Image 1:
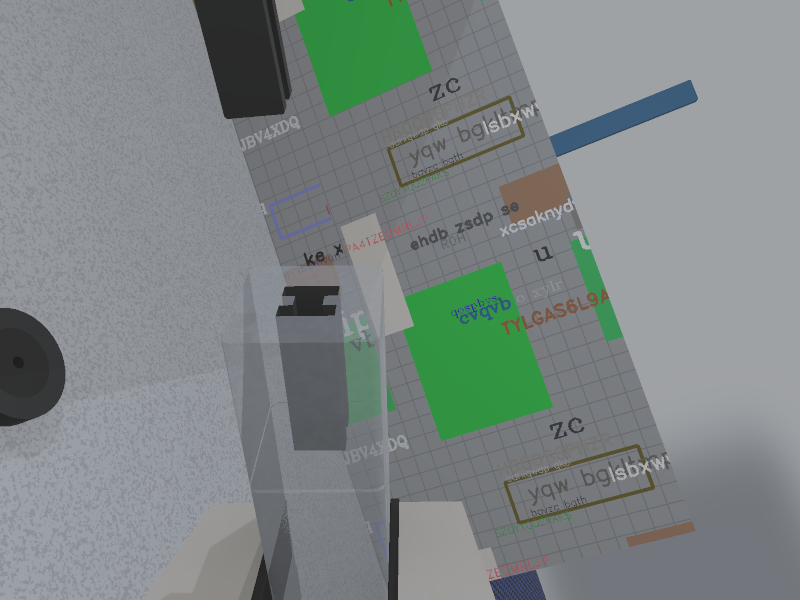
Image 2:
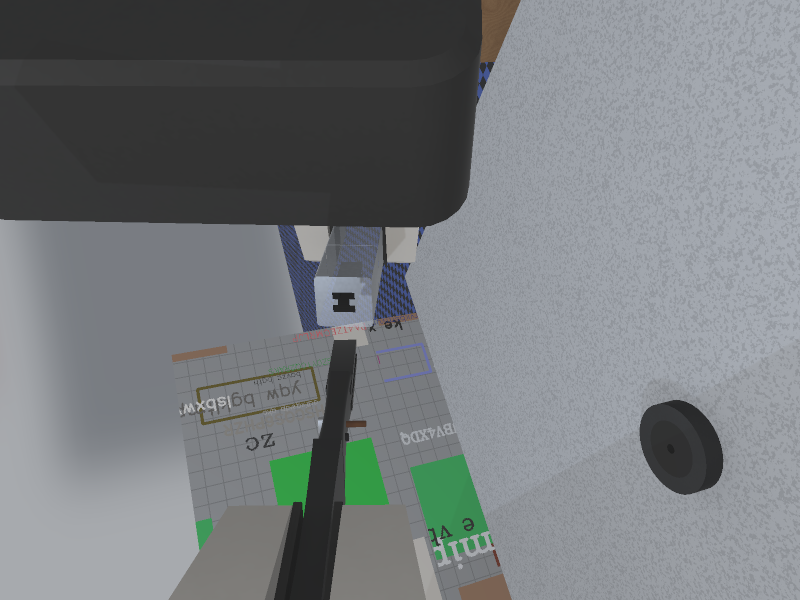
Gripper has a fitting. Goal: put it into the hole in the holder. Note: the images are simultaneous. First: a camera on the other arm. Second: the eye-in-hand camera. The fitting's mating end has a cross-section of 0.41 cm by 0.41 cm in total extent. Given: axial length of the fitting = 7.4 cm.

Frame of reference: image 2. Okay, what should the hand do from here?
Swing the fitting's rear end 2° to the left and 7° away from the viewer, pivoting on its tip. Move the fitting 2.5 mm to the left and 0.8 mm toward the viewer. Then slide it straight in.
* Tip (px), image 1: (260, 106)
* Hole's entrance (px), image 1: (308, 300)
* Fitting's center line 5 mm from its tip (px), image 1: (243, 31)
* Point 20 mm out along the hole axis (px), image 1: (280, 35)
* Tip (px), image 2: (345, 349)
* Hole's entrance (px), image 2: (343, 302)
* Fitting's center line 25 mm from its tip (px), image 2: (335, 427)
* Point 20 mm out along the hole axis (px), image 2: (329, 357)
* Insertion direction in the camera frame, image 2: [0.05, -0.49, 0.87]
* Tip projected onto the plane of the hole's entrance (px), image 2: (354, 308)
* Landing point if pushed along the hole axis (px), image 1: (283, 291)
